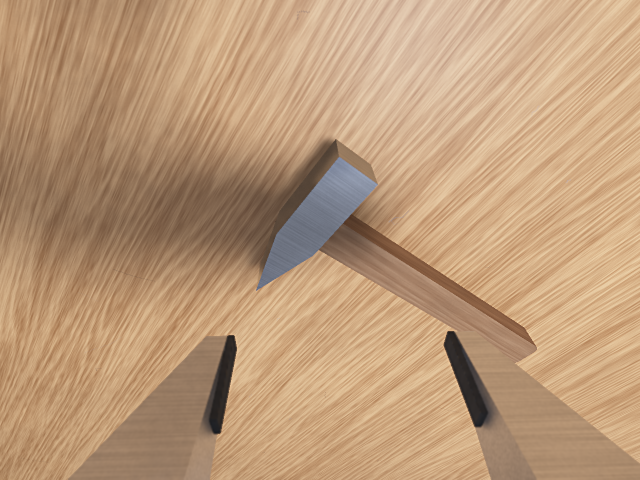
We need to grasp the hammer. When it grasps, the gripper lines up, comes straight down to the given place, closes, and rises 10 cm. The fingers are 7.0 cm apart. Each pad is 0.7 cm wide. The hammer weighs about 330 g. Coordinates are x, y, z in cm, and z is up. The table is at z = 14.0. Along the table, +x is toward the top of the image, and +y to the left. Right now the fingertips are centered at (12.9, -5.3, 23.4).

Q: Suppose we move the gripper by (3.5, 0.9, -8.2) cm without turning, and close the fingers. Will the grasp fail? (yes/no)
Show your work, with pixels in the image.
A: Open fingertips: (234, 149) and (384, 148)
Their height above the table: 1.2 cm
Way in: clear.
The fingers overlap it by 1.1 cm from their tips.
They only catch its edge, so the first finger pushes it aside.
Answer: yes

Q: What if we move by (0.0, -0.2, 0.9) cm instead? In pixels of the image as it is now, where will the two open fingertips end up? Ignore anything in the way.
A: (239, 362) and (460, 358)
